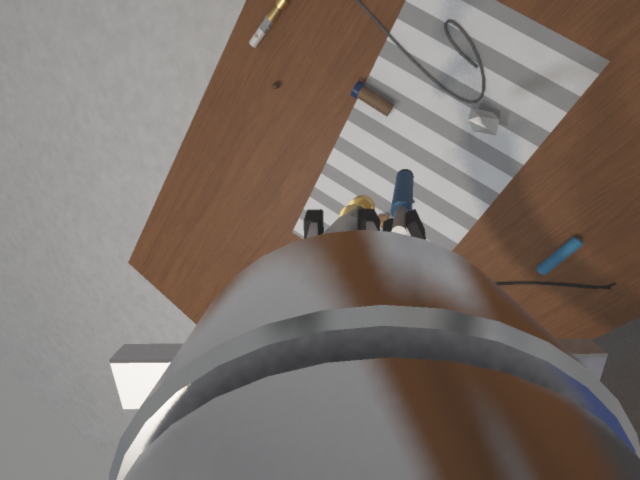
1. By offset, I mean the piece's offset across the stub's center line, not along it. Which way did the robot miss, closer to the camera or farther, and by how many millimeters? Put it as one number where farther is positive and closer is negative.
-17.3 mm
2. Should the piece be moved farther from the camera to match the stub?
Yes
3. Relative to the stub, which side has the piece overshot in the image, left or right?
Left
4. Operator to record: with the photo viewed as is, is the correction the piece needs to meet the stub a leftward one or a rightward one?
Rightward
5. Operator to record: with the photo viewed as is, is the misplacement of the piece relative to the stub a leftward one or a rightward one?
Leftward
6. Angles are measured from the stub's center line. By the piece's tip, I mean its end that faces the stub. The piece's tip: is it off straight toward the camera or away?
Away, by 13°.
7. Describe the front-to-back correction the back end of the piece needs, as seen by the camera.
Leaning away from the camera
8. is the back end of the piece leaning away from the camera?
no
